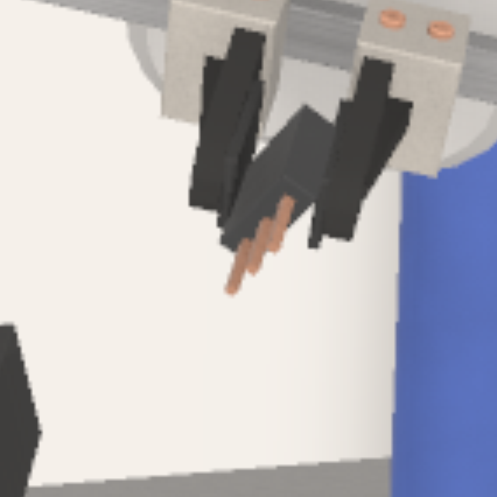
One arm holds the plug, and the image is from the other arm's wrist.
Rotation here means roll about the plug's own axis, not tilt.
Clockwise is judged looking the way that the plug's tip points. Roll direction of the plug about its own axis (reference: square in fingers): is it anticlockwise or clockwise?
anticlockwise

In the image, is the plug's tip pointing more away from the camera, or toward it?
toward
